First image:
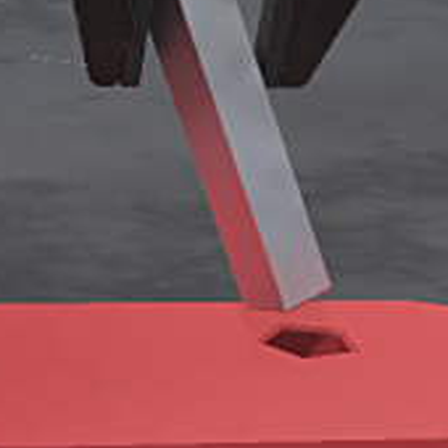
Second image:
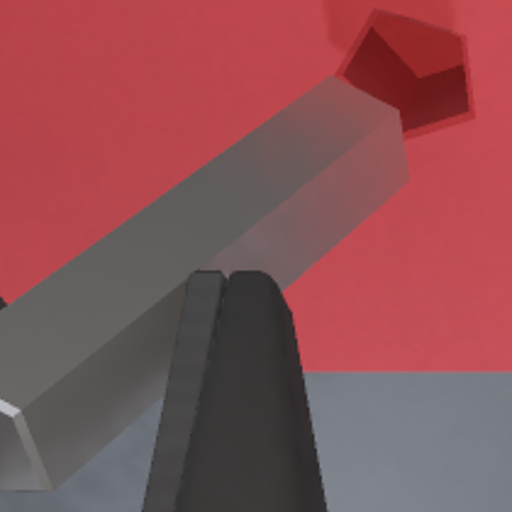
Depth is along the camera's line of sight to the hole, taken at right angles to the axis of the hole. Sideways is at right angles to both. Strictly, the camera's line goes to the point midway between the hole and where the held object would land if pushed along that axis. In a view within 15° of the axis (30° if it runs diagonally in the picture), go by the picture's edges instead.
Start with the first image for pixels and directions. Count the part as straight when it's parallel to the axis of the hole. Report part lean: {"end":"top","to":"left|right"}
{"end":"top","to":"left"}
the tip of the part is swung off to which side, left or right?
right
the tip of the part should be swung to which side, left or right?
left
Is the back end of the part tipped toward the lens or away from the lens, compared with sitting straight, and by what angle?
Toward the lens, 7°
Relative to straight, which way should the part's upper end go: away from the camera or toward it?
Its upper end should go away from the camera.
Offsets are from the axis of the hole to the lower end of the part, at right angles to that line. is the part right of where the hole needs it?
no
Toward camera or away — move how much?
2 mm away from the camera.
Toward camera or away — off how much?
2 mm toward the camera.
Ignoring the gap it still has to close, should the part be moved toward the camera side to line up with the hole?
No
